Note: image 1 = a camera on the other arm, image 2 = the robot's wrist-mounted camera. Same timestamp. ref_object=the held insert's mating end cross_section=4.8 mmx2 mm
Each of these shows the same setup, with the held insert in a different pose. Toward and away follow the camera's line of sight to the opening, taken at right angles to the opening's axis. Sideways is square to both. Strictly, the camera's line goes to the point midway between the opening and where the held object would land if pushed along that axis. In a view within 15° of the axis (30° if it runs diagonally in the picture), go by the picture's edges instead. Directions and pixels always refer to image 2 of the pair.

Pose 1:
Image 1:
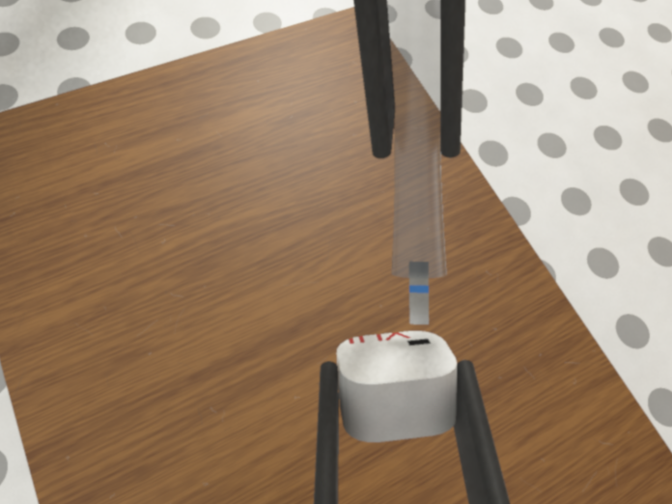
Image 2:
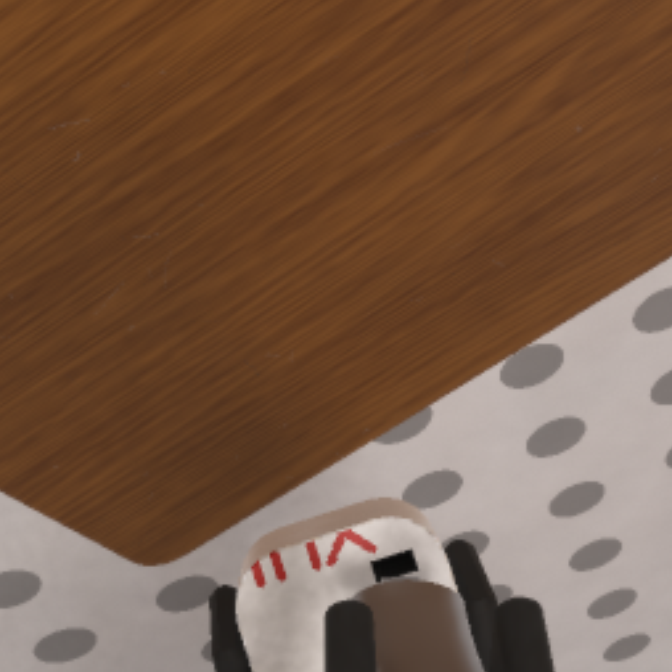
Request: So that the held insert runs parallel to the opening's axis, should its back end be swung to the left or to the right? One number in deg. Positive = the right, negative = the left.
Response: 0
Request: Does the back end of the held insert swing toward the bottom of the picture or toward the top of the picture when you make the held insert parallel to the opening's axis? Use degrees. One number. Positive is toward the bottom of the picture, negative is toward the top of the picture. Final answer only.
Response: 2
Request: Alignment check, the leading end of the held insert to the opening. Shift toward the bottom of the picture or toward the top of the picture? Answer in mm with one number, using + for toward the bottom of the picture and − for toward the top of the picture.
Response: -1.1
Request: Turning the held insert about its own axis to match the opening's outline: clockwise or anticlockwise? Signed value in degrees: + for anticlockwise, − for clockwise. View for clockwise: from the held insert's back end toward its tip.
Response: 17
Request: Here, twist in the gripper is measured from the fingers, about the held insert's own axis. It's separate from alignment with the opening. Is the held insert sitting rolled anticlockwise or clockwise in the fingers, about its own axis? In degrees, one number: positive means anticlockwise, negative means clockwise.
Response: 0
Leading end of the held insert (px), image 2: [399, 584]
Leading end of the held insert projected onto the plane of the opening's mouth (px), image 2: [396, 574]
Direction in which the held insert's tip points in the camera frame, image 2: [-0.01, 0.04, 1.00]

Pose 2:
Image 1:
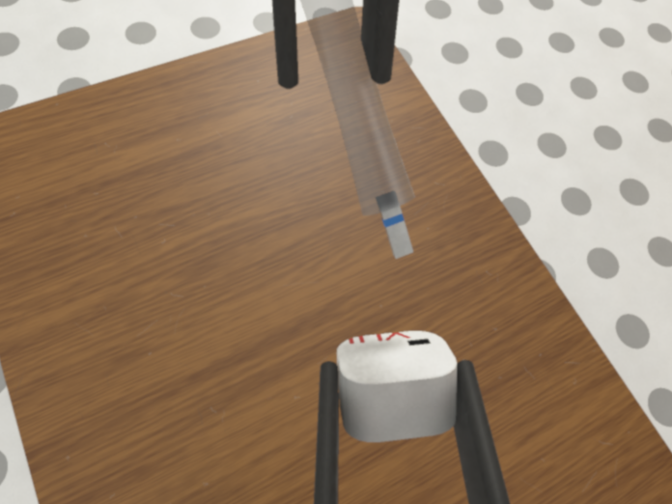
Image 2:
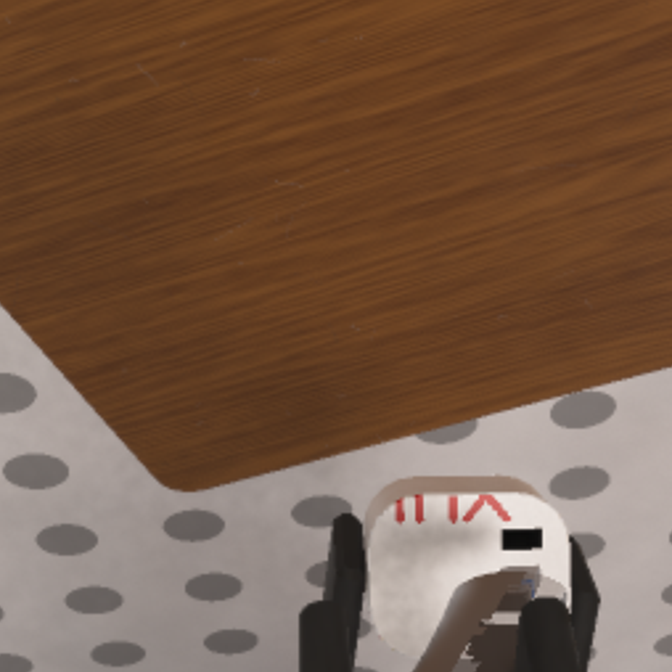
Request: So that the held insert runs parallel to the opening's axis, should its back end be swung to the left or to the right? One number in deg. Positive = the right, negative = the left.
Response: 15
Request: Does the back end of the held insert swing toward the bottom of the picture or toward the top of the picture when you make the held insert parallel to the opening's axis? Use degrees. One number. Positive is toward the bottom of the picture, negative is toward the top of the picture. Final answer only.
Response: 0
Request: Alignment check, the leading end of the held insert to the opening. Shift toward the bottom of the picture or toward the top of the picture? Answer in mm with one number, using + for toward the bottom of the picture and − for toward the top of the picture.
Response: 0.4
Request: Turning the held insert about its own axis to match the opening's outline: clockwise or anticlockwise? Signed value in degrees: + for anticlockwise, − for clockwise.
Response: -5
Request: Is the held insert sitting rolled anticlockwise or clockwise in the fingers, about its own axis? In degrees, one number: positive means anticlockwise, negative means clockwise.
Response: 5
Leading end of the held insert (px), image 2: [521, 573]
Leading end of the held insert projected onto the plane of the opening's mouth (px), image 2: [496, 536]
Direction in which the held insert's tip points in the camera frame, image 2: [0.24, 0.01, 0.97]

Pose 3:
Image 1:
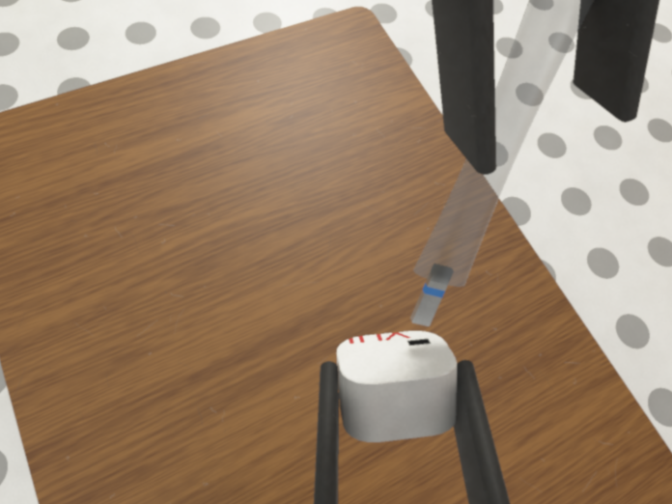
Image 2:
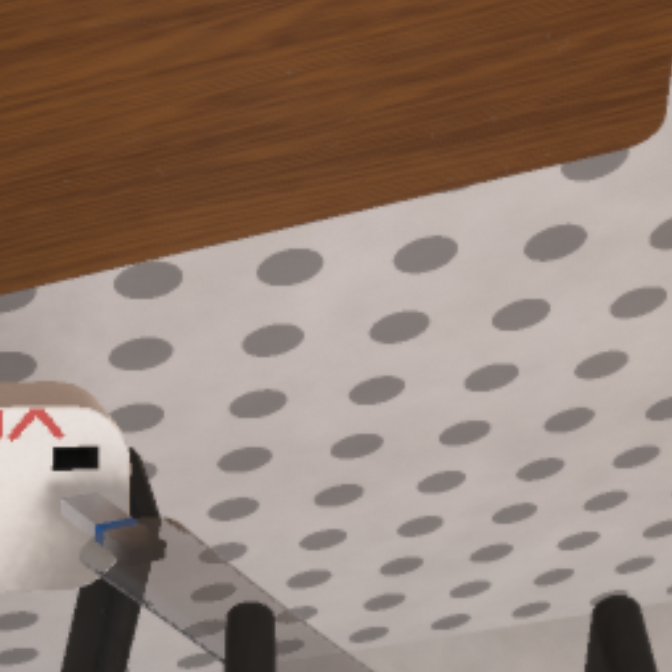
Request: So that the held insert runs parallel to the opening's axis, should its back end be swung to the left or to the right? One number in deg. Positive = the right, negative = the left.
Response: -14
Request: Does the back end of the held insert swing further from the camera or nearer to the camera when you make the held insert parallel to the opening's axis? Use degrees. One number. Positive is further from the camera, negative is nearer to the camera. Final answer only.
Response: -16
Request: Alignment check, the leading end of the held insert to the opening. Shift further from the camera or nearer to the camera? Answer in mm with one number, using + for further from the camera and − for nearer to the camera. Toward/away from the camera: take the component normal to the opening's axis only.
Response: -2.8
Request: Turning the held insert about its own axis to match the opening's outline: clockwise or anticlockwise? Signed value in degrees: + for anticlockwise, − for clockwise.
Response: -1
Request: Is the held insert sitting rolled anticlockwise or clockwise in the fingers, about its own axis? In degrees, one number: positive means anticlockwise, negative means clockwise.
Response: -7
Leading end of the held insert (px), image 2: [78, 502]
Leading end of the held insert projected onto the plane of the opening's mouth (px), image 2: [70, 486]
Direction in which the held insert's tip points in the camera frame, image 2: [-0.60, -0.21, 0.77]

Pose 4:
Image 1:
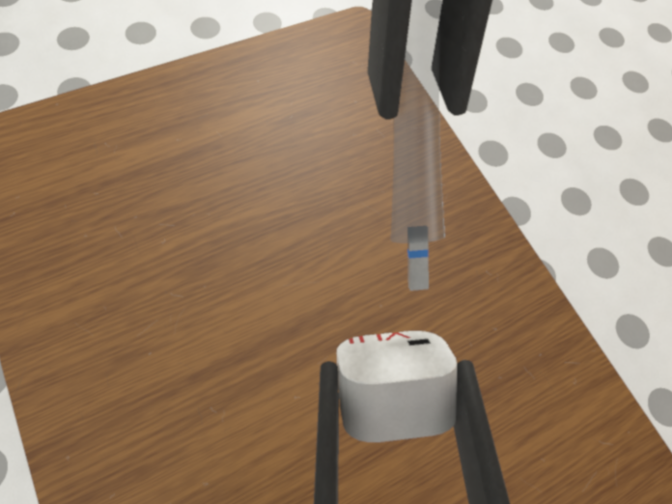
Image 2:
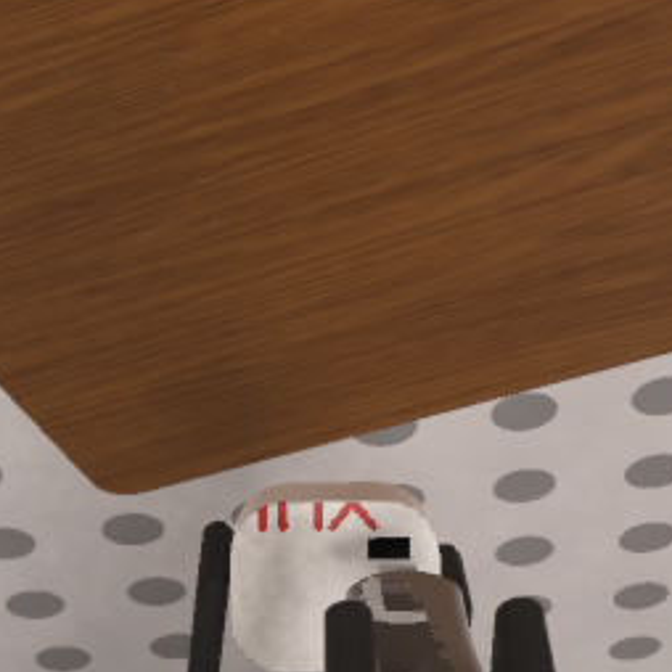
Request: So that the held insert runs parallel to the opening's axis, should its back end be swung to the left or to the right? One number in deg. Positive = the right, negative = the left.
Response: 0
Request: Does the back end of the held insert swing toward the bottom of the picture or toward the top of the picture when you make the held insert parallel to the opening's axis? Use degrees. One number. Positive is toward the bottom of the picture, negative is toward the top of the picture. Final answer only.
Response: 0
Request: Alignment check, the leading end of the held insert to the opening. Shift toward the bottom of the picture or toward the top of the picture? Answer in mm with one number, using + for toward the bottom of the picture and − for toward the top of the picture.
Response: 0.0
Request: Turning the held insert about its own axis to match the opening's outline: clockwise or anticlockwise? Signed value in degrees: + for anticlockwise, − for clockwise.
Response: 0
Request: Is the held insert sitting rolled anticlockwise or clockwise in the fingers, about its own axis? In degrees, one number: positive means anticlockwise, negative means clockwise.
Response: 0
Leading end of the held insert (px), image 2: [396, 572]
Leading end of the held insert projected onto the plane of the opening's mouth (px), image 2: [389, 548]
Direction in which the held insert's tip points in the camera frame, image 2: [-0.02, 0.01, 1.00]

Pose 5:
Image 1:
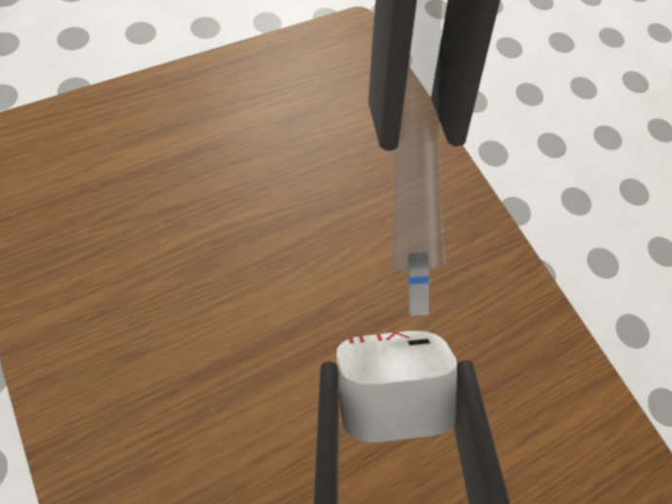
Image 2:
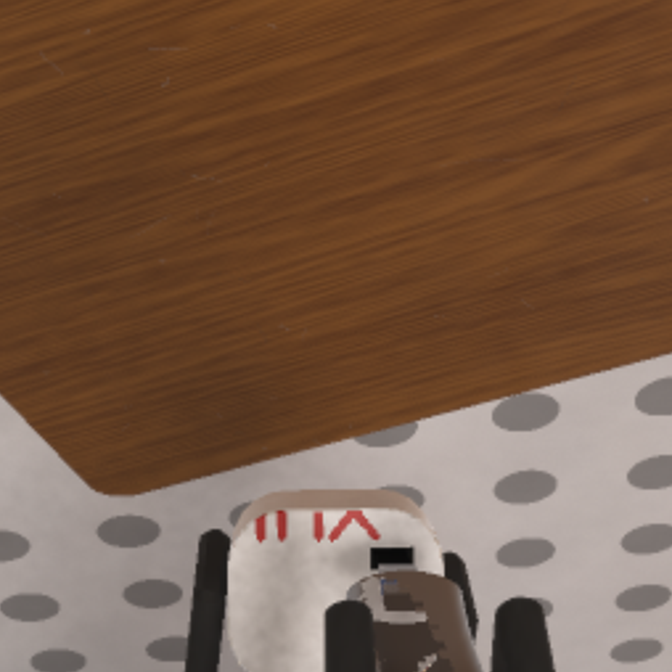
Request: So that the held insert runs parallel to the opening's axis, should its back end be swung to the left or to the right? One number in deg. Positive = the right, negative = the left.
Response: 0
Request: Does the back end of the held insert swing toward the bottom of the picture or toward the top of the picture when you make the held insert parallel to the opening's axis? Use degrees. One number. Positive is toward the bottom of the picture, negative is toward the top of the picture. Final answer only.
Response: 0
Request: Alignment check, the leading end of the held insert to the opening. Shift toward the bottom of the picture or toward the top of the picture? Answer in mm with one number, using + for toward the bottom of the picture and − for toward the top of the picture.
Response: 0.0
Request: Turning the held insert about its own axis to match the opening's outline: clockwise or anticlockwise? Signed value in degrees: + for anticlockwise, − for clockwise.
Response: 0
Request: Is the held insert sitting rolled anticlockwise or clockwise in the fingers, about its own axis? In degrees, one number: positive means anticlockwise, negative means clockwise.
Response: 0
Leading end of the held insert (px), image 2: [396, 572]
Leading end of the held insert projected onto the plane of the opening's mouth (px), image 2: [392, 558]
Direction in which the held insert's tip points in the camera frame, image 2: [-0.02, 0.01, 1.00]
